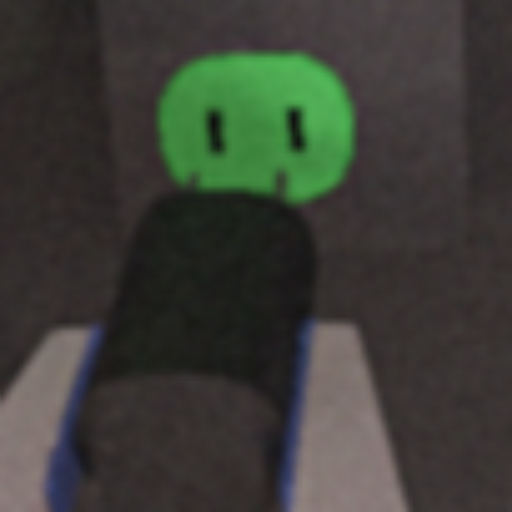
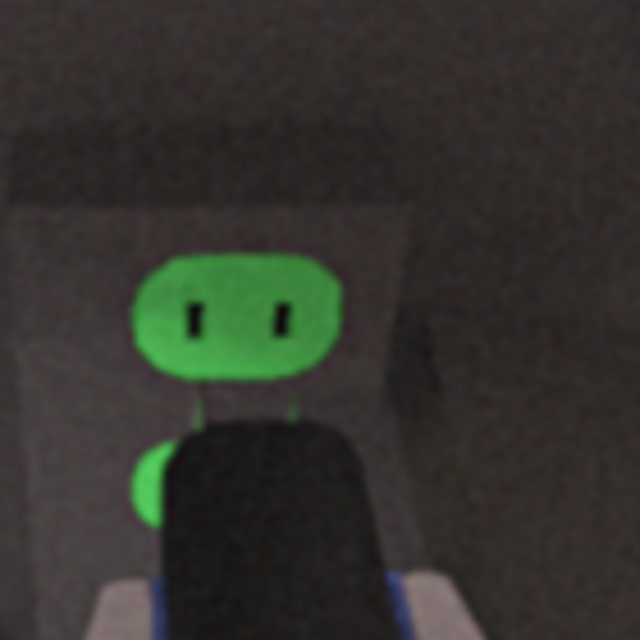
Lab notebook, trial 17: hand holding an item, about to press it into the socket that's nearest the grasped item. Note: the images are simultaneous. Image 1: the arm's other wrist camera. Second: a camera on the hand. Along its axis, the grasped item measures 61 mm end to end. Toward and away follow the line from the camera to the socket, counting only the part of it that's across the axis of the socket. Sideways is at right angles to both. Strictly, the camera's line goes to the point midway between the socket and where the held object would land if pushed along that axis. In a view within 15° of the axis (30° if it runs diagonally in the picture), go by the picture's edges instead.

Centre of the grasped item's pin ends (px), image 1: (240, 188)
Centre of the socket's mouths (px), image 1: (255, 131)
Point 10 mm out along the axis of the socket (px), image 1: (247, 153)
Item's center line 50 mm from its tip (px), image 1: (192, 406)
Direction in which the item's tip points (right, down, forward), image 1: [0.00, -0.54, 0.84]
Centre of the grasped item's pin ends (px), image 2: (248, 401)
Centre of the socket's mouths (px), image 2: (238, 320)
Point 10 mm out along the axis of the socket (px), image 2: (243, 368)
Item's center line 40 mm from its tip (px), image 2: (276, 610)
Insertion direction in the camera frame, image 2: [0.00, -0.58, 0.81]
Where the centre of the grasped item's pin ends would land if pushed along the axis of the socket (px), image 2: (239, 308)
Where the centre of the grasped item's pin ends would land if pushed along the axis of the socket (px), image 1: (256, 145)

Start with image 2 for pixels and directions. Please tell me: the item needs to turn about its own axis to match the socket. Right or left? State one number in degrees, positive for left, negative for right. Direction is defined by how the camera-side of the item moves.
0

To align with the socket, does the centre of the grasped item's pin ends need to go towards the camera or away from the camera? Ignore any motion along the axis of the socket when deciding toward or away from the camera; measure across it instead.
Away

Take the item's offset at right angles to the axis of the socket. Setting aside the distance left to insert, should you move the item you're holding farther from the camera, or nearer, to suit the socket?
Farther

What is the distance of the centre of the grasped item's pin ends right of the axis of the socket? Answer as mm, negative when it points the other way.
0

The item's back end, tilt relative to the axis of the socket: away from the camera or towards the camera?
Towards
